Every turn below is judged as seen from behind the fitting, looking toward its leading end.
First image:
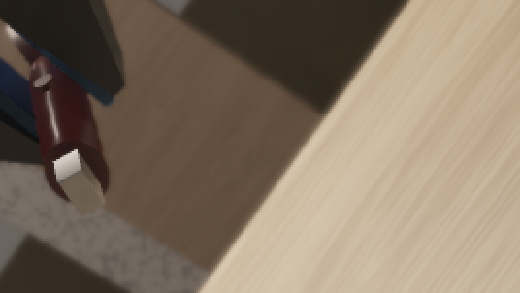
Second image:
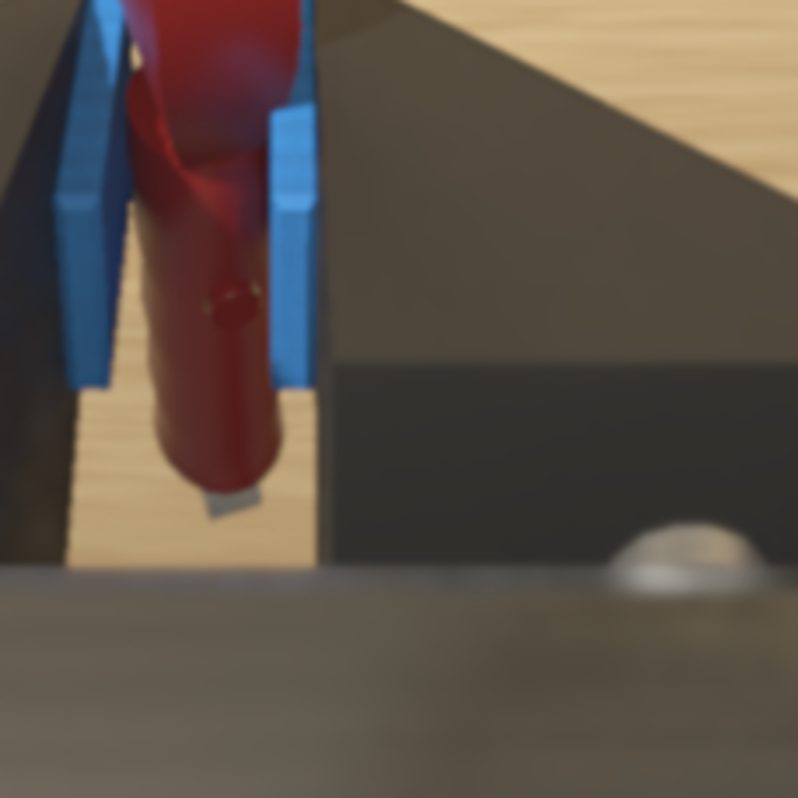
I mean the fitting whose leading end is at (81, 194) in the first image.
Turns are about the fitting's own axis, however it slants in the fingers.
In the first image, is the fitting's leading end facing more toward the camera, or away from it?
Toward
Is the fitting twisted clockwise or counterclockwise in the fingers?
Counterclockwise
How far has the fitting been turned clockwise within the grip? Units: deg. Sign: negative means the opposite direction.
-18
